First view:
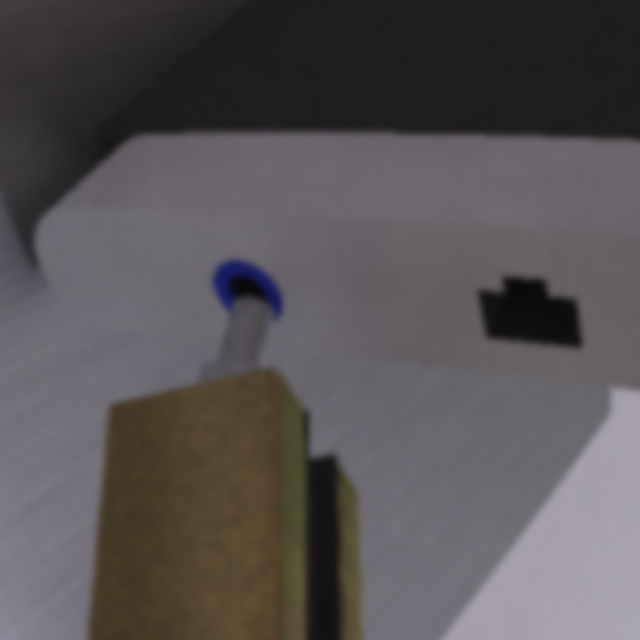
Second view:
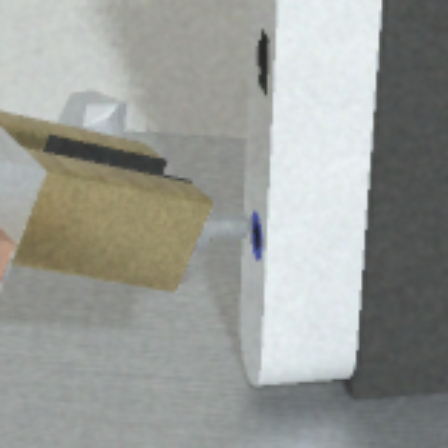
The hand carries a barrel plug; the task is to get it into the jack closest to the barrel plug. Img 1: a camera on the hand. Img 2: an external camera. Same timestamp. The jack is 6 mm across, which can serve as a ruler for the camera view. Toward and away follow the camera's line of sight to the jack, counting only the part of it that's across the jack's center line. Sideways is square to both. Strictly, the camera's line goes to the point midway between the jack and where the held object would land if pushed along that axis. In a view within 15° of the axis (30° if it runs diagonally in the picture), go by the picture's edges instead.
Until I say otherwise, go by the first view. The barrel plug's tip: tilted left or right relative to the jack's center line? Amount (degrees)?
Left, 21.3 degrees

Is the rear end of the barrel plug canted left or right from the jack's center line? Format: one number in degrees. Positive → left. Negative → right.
-21.3

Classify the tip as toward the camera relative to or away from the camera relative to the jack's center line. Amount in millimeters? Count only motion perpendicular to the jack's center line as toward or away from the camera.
Toward, 1.8 mm

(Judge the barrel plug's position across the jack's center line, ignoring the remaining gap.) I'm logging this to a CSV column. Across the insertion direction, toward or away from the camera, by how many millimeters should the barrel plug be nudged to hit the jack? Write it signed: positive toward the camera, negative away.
-1.8

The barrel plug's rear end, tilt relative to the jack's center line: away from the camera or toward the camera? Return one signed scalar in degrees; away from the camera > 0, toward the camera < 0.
4.6
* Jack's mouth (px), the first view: (247,293)
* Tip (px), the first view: (254,306)
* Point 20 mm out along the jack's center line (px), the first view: (166,391)
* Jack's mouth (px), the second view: (256,235)
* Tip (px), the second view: (244,225)
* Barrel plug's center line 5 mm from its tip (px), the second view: (224,226)
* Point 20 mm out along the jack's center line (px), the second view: (160,242)
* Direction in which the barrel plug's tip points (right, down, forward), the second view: [0.86, -0.04, 0.51]
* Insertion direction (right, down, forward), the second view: [0.99, -0.07, 0.15]
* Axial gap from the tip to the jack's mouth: 2.6 mm
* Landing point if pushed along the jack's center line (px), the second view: (257,224)
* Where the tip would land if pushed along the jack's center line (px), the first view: (263,294)

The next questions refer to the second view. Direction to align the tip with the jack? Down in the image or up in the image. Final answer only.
Down

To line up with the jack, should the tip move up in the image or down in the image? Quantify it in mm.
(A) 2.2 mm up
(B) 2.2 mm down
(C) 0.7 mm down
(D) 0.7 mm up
B
